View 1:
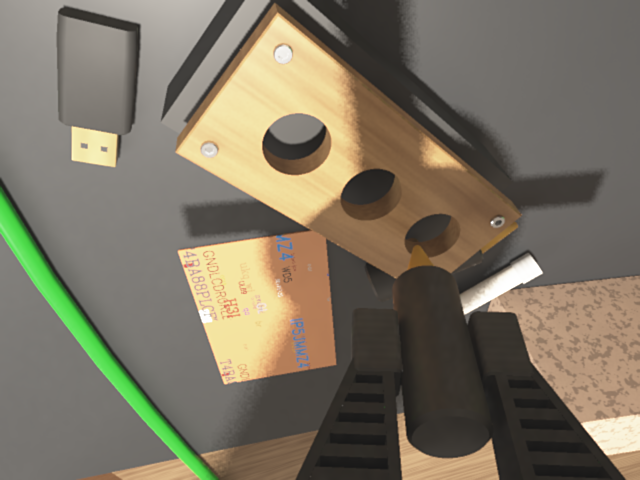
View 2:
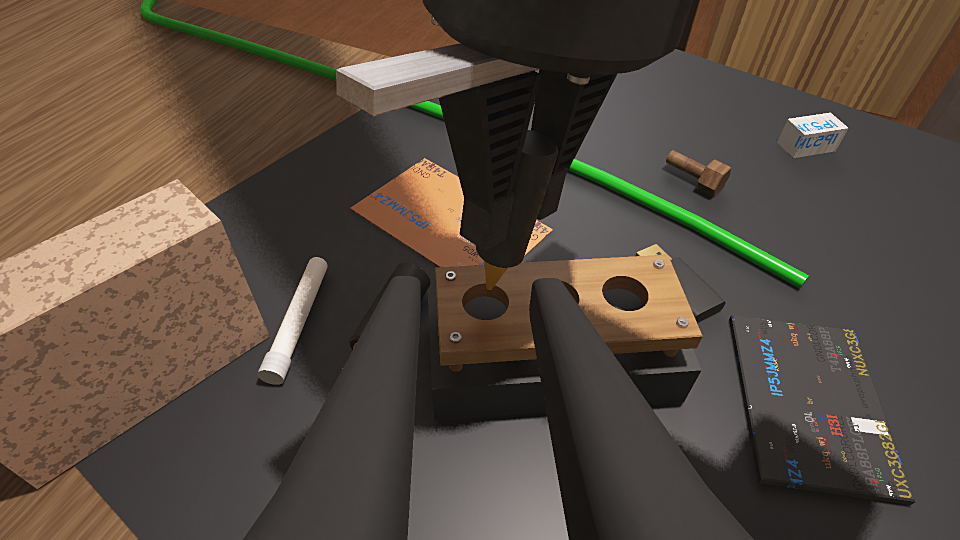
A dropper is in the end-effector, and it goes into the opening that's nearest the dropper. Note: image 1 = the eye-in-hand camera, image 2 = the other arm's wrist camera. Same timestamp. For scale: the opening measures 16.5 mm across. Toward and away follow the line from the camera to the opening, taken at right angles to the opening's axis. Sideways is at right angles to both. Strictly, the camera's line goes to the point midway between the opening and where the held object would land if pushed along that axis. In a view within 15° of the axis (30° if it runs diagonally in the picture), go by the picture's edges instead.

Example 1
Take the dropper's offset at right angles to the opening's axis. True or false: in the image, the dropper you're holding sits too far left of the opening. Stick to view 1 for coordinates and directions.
True
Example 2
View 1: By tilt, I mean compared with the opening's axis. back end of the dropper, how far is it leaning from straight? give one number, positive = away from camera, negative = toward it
-8°
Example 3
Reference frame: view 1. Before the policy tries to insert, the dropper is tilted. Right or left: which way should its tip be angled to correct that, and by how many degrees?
Left, 9 degrees
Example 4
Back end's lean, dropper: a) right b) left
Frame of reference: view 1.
b
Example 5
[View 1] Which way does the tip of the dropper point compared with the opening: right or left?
Right
